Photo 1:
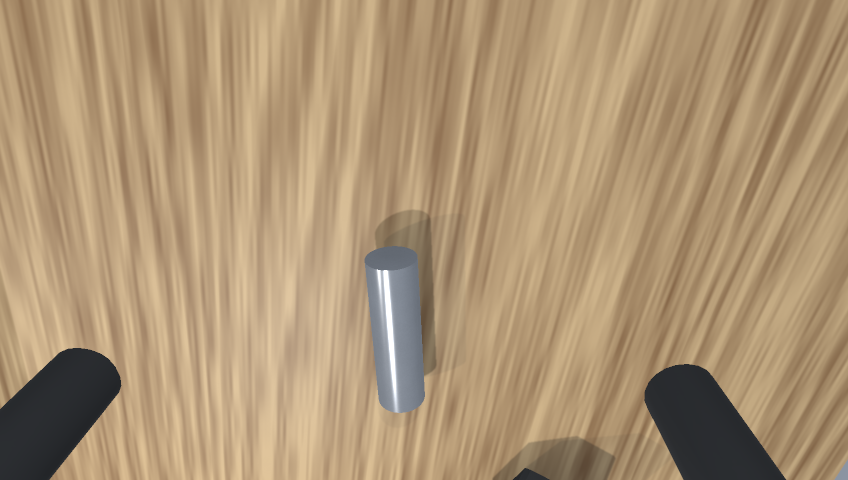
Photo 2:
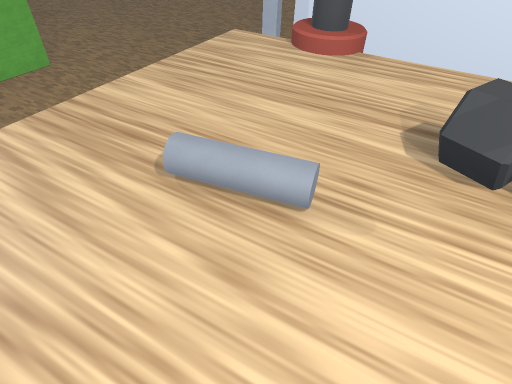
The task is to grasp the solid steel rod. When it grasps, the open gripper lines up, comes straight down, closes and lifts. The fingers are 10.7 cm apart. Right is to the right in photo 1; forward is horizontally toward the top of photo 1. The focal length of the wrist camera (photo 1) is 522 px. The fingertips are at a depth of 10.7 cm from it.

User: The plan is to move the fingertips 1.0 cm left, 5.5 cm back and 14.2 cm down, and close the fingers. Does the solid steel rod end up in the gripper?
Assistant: Yes.

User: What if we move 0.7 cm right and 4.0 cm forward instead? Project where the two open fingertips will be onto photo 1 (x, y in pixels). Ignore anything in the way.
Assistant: (108, 189) and (728, 202)

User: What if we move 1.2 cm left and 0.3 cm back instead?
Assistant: (72, 383) and (582, 397)
